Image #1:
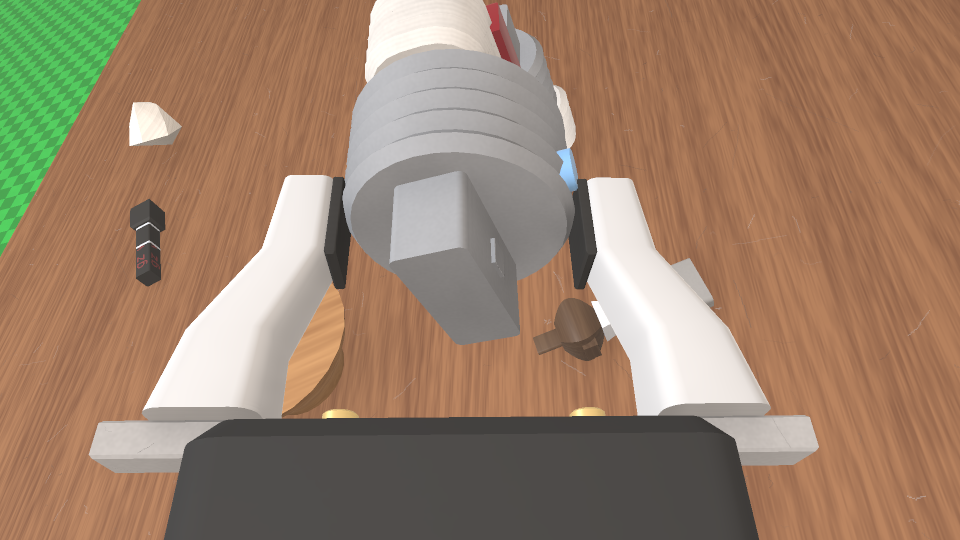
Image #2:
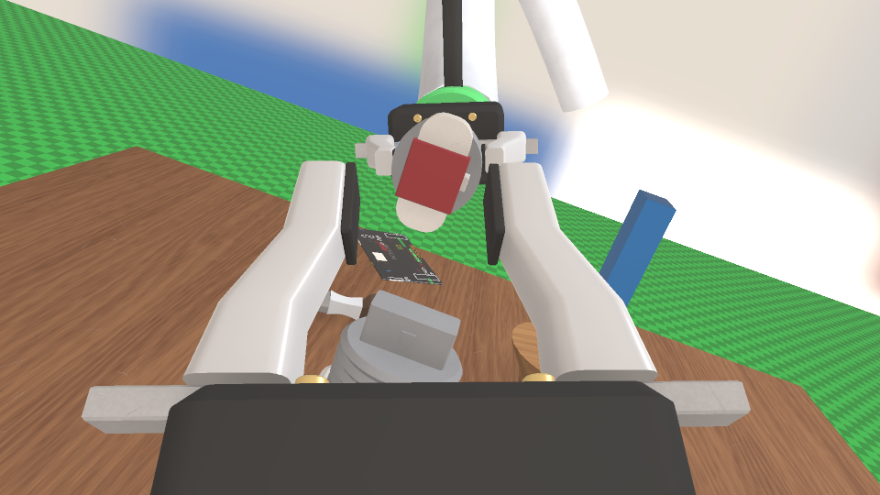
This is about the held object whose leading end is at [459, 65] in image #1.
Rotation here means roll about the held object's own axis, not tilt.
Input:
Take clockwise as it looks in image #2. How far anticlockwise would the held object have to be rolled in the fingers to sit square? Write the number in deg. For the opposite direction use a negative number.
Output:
21
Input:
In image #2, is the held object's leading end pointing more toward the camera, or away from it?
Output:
Toward
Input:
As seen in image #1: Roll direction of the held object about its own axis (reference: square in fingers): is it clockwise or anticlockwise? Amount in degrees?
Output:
Anticlockwise, 21°
